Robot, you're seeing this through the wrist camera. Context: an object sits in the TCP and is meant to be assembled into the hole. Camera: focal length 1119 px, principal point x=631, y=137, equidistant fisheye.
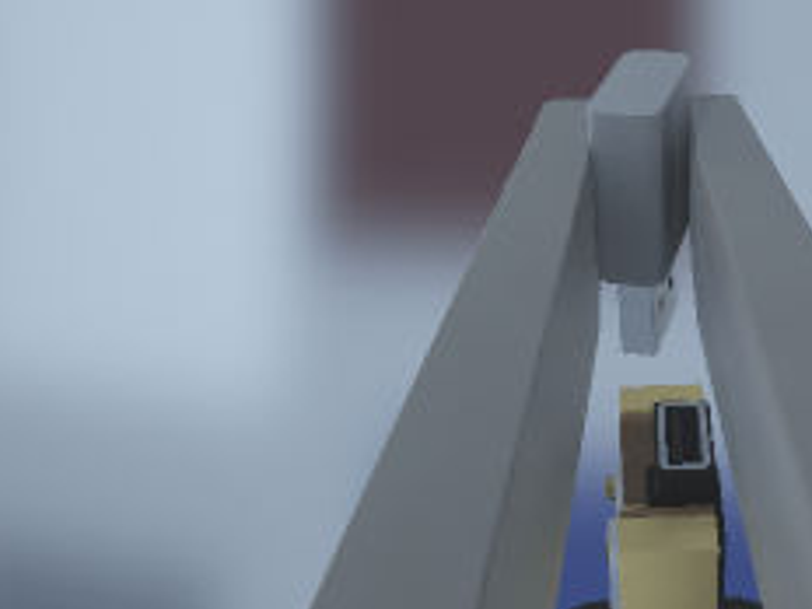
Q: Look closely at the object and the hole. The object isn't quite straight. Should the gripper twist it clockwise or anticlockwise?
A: anticlockwise
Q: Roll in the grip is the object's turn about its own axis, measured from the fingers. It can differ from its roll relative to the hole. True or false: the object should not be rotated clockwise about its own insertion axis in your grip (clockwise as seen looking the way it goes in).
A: True
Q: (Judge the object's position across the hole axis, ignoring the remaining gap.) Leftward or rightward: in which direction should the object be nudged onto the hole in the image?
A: Rightward
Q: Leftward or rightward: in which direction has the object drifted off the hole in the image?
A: Leftward
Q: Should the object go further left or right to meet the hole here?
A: right
